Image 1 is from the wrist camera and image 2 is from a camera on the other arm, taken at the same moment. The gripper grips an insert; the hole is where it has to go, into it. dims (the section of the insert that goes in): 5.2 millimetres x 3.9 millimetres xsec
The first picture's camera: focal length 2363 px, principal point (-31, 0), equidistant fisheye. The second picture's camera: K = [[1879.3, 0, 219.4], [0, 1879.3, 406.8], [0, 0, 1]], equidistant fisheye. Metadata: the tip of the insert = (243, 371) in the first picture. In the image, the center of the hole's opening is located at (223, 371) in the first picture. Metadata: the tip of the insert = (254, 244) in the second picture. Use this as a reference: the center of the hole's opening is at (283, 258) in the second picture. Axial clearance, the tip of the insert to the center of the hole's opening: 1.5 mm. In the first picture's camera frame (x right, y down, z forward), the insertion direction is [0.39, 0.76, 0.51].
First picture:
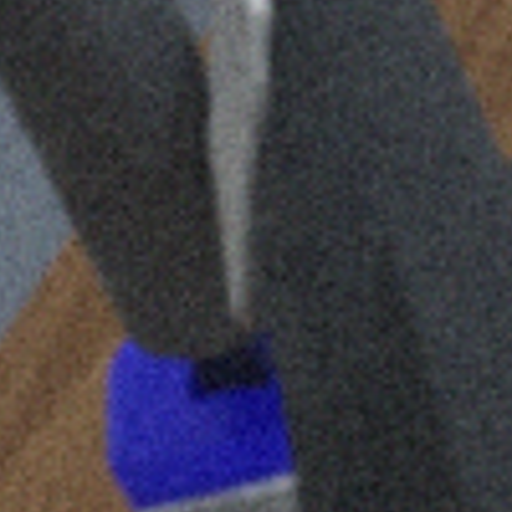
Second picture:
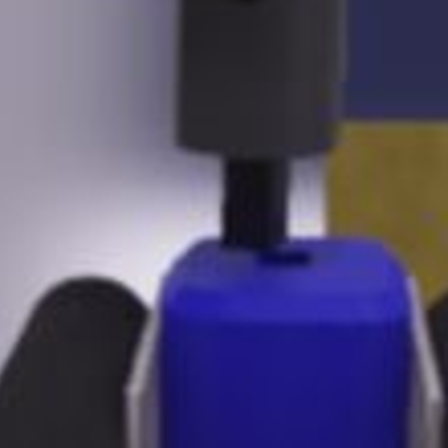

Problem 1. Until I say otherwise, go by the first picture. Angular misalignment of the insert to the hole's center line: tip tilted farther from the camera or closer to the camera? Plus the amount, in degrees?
1° closer
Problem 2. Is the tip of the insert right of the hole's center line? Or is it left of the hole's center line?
Right
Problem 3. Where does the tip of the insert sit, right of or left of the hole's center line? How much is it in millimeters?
1.3 mm right
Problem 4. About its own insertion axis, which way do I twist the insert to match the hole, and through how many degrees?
Counterclockwise, through 17 degrees.
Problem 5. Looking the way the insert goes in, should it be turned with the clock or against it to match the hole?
Against it
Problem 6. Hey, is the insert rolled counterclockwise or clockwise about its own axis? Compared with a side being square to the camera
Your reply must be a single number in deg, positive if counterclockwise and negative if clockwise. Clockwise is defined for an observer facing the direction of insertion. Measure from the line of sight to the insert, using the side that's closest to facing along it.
-32
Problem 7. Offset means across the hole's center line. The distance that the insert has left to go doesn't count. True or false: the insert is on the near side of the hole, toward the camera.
True
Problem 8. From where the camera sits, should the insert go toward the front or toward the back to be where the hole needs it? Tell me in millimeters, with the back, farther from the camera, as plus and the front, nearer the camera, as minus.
+2.6 mm
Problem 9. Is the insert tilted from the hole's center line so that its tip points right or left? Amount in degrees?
1° left
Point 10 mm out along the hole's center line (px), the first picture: (177, 278)
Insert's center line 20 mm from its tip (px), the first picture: (150, 171)
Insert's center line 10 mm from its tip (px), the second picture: (258, 114)
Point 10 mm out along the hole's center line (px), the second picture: (285, 130)
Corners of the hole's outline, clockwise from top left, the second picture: (257, 249), (309, 250), (309, 266), (256, 265)
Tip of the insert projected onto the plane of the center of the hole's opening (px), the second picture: (254, 263)
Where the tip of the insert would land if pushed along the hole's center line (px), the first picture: (250, 385)
